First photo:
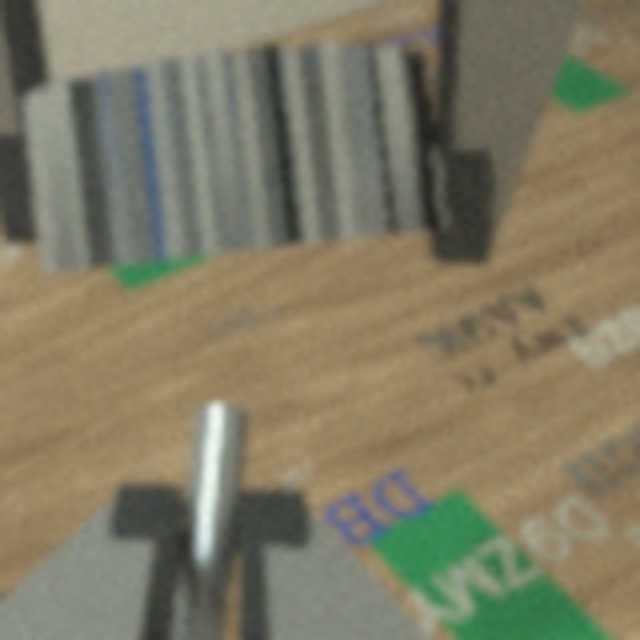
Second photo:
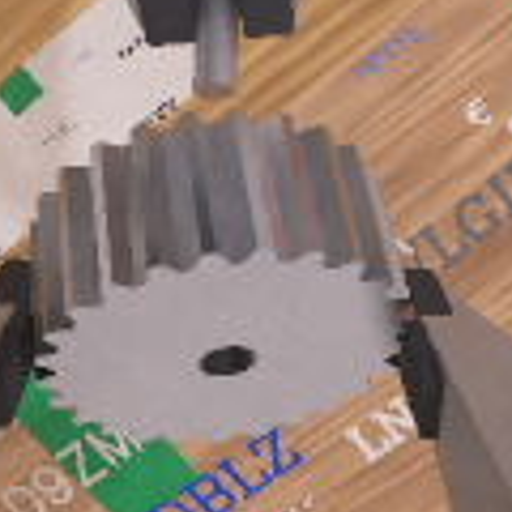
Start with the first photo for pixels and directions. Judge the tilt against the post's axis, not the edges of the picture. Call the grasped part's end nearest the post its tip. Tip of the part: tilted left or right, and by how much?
Right by 12°
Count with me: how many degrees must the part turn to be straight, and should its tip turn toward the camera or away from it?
19 degrees, toward the camera.
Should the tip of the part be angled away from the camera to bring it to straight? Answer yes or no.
no
